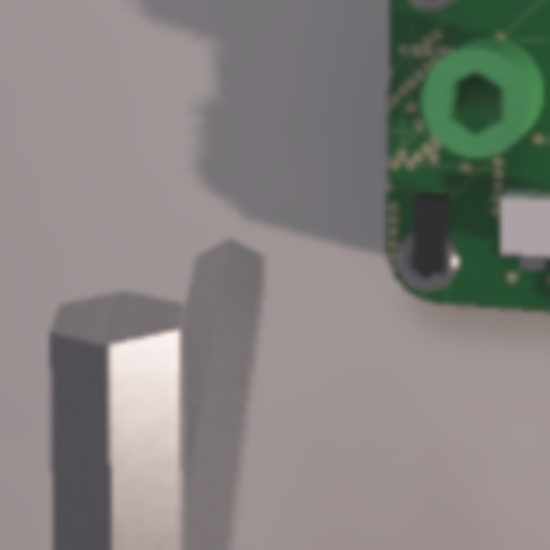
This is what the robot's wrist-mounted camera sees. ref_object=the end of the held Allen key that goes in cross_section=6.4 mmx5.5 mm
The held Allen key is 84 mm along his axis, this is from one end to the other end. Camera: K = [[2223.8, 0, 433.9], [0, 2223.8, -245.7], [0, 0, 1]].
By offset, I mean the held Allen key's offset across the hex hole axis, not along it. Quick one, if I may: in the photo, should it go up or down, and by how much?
Up, 3.7 mm
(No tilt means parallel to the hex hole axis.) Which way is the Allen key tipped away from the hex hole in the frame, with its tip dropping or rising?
rising
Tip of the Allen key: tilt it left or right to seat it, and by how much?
Right by 15°
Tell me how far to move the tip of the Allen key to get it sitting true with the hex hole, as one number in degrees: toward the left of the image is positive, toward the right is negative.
-15°
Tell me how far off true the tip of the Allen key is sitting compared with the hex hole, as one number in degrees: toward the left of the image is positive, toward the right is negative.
15°
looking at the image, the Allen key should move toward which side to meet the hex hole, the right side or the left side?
the right side
